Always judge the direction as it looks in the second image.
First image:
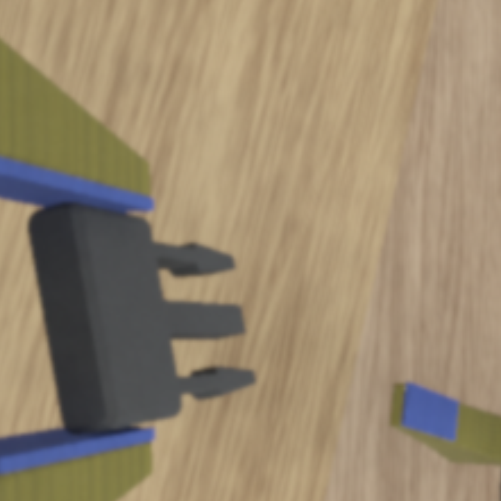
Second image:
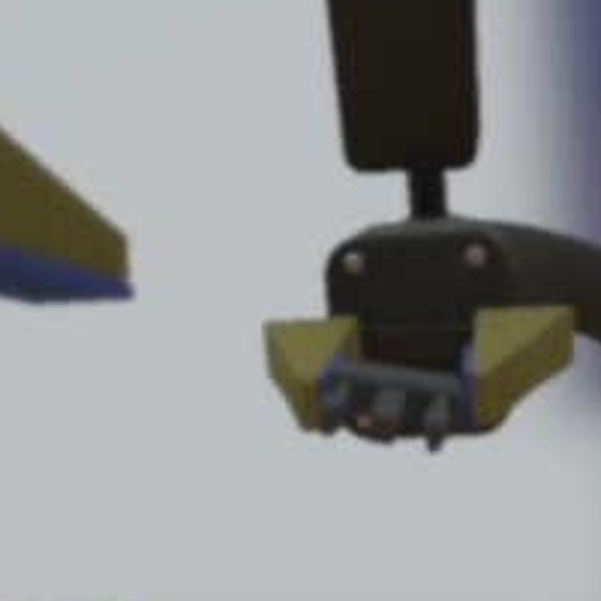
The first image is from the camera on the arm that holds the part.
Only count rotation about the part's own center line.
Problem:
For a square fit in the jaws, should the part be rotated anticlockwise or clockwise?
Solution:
Anticlockwise
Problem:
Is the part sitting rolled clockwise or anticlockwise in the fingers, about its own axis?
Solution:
Clockwise
